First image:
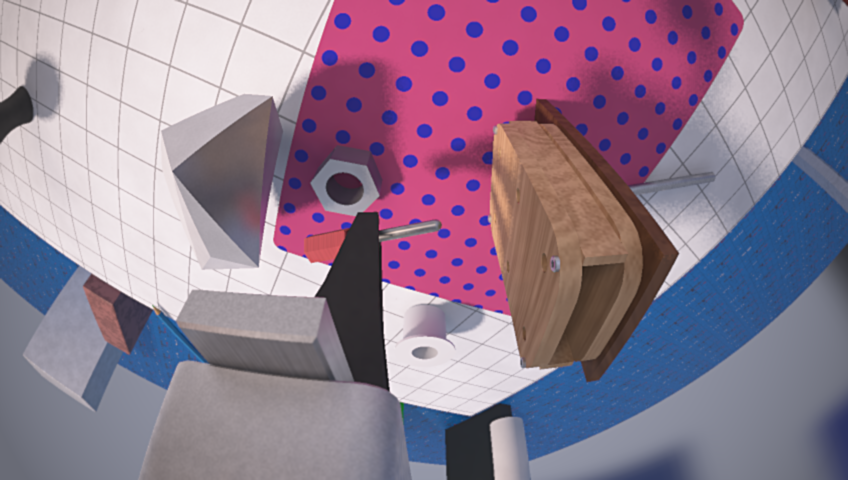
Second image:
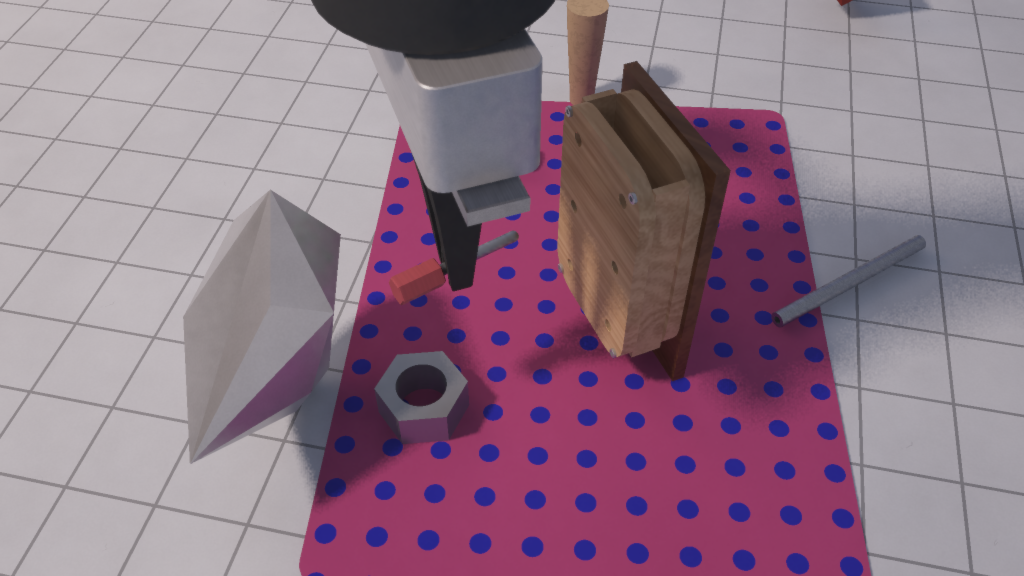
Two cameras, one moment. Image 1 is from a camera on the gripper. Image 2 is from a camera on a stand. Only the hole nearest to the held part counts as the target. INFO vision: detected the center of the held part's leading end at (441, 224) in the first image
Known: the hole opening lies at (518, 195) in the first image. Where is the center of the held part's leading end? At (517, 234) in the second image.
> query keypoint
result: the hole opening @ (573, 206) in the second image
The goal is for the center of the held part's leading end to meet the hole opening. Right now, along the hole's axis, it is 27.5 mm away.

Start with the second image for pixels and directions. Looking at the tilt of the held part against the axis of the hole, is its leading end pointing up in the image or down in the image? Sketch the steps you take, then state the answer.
Leading end at (517, 234)
50 mm back along its center line: (401, 289)
If it were straight, that would be at (391, 272)
The difference has a component of 18.6 px down in the image
At about 2.77 px/mm, that's 18.6 / 2.77 = 6.7 mm
Its tail end leans asin(6.7 / 50) = 8° that way, so its leading end points up in the image
=> Up
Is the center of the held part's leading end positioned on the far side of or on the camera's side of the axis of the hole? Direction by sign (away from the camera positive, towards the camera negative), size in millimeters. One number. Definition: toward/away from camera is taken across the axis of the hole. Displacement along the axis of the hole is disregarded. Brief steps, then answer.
The second image: leading end at (517, 234), hole at (573, 206)
The first image: leading end at (441, 224), hole at (518, 195)
Let g be the gap along the axis, d the offset away from the second image's camera, and s the offset downward in the second image
s ≈ 4.0 mm
In the second image it looks 23.1 mm out along the axis: 0.94 g + 0.34 d = 23.1
In the first image it looks 9.1 mm across the axis (down is positive): -0.97 d + 0.24 s = 9.1
Solving: g = 27.6 mm, d = -8.4 mm
=> -8.4
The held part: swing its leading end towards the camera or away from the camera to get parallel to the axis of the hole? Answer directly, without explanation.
Towards
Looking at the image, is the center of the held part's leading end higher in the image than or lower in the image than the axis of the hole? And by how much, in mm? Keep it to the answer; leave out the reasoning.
Lower, 4.0 mm
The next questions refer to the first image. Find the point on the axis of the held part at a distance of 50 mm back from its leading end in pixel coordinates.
(314, 248)
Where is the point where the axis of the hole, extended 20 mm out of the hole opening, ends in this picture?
(462, 197)
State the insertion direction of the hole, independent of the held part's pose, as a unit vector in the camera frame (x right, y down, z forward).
[1.00, -0.05, -0.04]
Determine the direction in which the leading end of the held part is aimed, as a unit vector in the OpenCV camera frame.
[0.97, -0.18, -0.15]
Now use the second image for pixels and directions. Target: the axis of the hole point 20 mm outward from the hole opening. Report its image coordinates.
(527, 220)
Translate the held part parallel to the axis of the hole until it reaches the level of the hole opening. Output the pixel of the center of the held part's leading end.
(583, 214)
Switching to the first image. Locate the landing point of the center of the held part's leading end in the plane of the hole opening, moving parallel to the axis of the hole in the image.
(517, 220)
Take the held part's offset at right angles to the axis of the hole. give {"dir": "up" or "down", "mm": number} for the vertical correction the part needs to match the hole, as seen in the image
{"dir": "up", "mm": 9.0}
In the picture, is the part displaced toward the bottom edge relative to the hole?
Yes
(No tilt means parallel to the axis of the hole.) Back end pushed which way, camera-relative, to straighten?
Toward the camera.
